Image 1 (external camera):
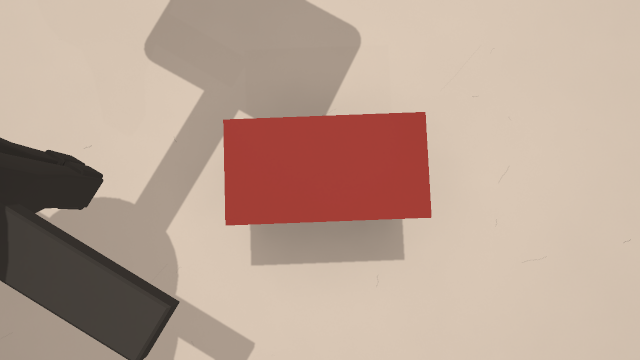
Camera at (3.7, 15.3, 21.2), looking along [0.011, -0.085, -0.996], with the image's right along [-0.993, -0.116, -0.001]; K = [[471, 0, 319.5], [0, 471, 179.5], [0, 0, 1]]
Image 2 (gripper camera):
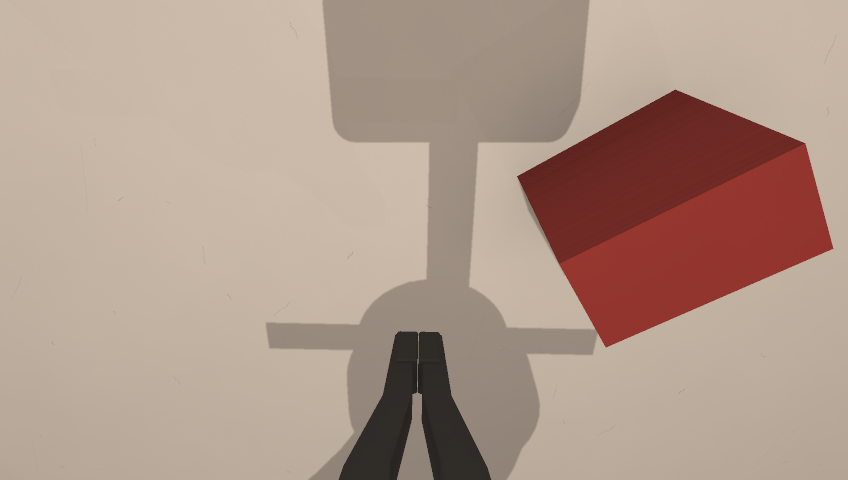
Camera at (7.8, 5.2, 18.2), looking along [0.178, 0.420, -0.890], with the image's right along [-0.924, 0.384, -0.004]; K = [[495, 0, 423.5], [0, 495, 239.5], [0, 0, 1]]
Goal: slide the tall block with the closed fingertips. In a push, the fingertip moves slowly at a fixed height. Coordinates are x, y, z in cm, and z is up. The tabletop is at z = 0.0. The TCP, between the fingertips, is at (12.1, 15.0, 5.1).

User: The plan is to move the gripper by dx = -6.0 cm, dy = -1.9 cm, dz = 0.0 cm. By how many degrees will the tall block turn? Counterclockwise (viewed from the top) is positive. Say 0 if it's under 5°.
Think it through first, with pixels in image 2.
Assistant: The push goes from (418, 347) to (580, 239).
In image 2, it goes mostly right.
The center of mass is at (644, 205). Projected to the push's height, it's at (667, 228).
The push's line passes above the center of mass.
Pushing right, above the center of mass, turns it clockwise.
Answer: -12
